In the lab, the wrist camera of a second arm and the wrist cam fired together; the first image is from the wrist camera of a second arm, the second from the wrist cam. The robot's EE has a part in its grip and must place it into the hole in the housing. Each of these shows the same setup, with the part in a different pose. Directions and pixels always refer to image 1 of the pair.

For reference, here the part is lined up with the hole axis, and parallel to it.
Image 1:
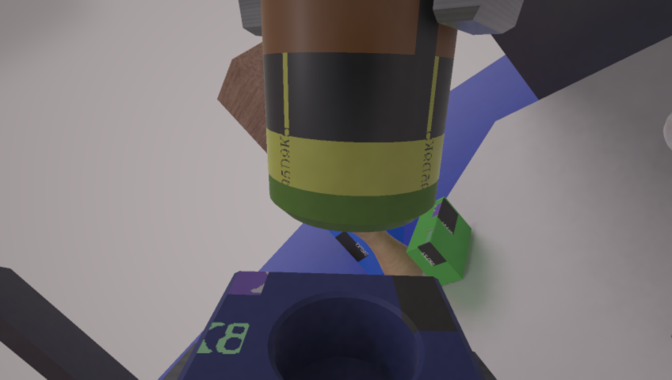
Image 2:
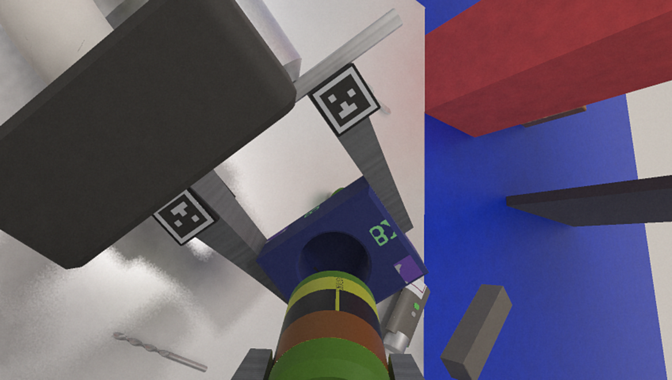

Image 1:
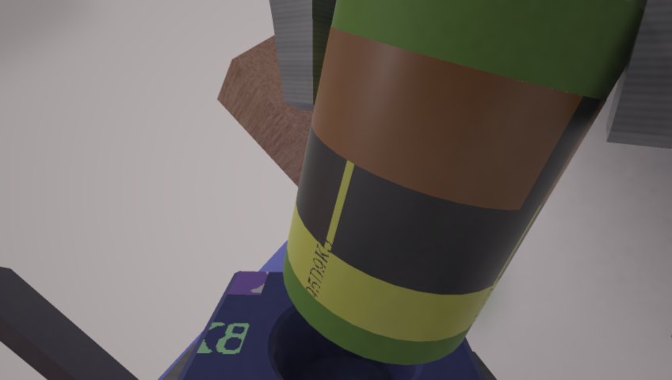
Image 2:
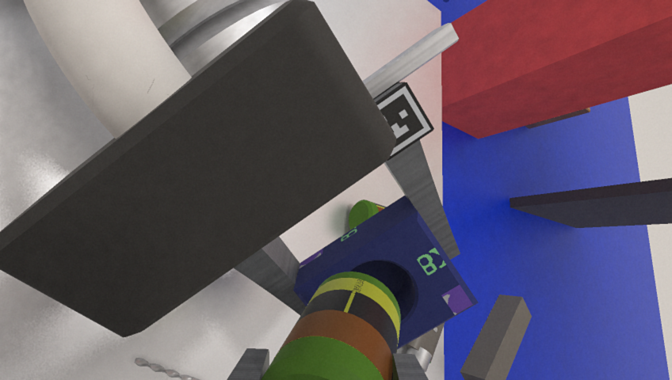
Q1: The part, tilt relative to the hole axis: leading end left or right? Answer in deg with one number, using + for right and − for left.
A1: -12
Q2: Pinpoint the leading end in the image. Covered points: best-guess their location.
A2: [372, 288]
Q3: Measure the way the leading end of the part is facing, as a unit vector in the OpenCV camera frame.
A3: [-0.23, 0.87, 0.45]
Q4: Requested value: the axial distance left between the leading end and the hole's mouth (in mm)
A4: 17.5 mm

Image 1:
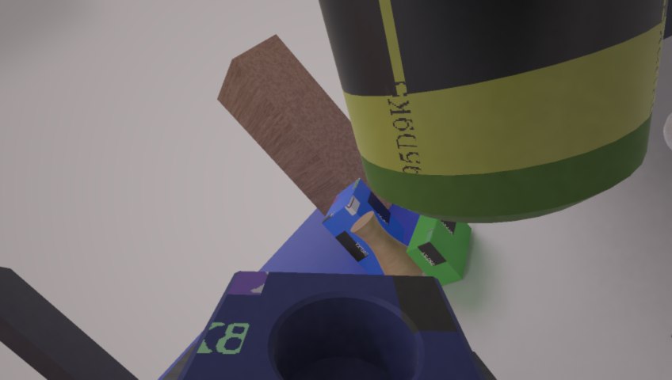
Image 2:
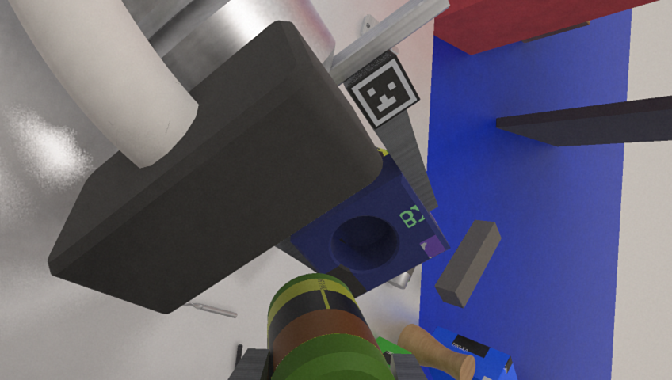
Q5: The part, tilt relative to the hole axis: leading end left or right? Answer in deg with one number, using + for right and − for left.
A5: 15
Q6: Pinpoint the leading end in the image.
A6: [485, 166]
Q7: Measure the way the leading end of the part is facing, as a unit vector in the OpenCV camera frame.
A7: [0.27, 0.86, 0.43]
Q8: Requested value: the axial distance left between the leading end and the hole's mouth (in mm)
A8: 36.1 mm

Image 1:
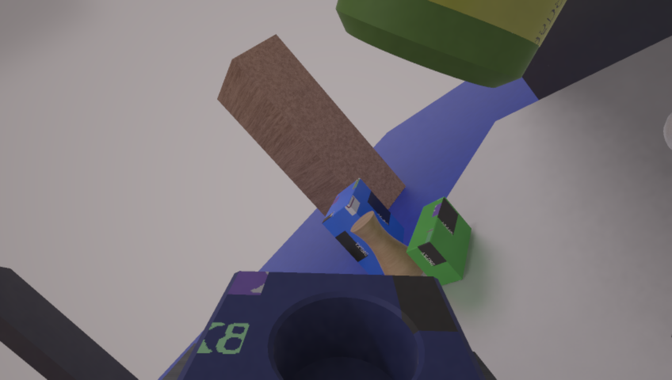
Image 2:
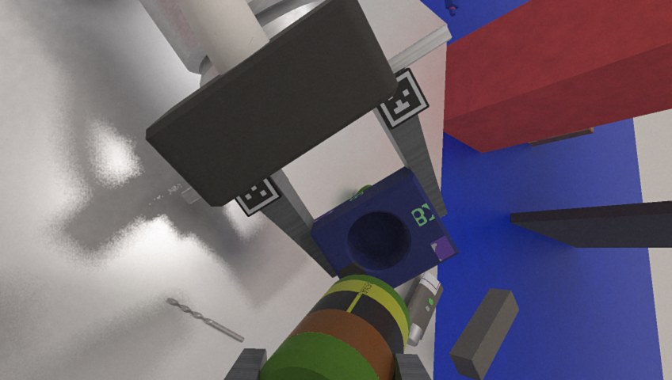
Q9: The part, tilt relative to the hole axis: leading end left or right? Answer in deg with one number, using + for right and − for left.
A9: -18
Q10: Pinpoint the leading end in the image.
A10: [419, 57]
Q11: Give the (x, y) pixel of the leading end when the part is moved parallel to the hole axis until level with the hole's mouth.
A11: [392, 342]
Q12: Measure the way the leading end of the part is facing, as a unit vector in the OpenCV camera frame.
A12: [-0.30, 0.82, 0.48]
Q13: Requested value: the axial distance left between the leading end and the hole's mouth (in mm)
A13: 47.4 mm
